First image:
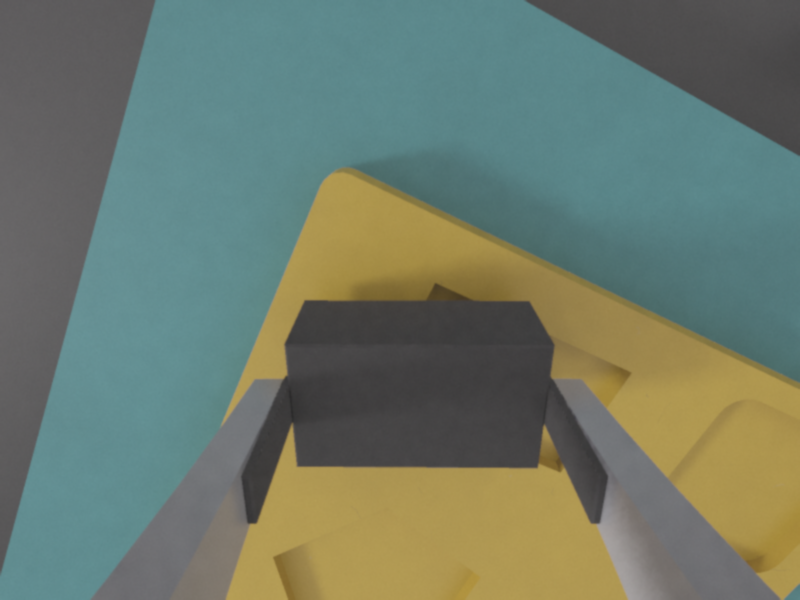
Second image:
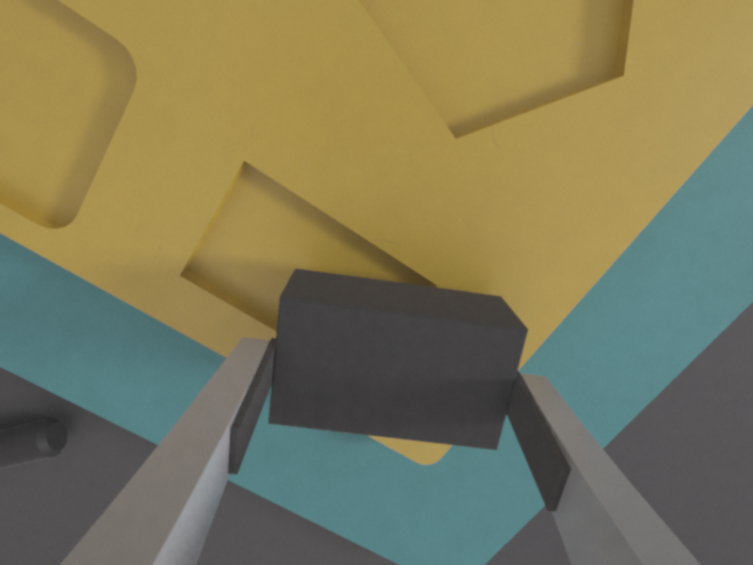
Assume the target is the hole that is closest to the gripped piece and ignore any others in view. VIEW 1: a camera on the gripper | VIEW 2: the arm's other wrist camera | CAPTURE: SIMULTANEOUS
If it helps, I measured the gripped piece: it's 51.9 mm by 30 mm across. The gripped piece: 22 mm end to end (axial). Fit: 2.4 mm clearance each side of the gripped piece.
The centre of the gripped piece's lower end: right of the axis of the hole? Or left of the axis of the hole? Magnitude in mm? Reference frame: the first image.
left, 19.5 mm
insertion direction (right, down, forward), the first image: [0.00, -0.34, 0.94]
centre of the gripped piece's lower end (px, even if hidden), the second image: (390, 336)
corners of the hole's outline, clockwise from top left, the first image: (435, 282), (632, 372), (560, 472), (375, 396)
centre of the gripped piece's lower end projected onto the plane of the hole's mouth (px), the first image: (415, 348)
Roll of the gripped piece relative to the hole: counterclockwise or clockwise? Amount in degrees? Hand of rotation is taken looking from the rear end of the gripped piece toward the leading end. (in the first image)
counterclockwise, 25 deg
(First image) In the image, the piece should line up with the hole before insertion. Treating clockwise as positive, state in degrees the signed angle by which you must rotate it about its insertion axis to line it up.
+25°
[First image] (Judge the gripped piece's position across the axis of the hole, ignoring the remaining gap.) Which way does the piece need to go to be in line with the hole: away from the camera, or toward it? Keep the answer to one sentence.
It needs to go away from the camera.
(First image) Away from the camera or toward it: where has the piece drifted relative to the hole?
Toward it
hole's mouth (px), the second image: (309, 280)
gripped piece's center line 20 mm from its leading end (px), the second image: (394, 373)
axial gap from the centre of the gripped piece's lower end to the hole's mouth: 4.6 mm
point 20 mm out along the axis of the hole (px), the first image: (519, 430)
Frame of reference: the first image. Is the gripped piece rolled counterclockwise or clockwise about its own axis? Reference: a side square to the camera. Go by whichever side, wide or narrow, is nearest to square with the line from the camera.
clockwise
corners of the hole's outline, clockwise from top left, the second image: (244, 160), (437, 285), (363, 381), (179, 275)
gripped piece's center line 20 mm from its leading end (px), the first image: (417, 404)
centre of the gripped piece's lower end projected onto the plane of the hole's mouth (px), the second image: (389, 328)
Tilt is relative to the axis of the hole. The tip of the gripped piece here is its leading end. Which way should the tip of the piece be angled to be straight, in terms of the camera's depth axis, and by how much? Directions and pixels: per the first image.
Away from the camera, 3°
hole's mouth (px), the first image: (502, 384)
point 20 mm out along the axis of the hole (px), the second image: (296, 312)
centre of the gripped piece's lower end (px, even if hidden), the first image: (415, 356)
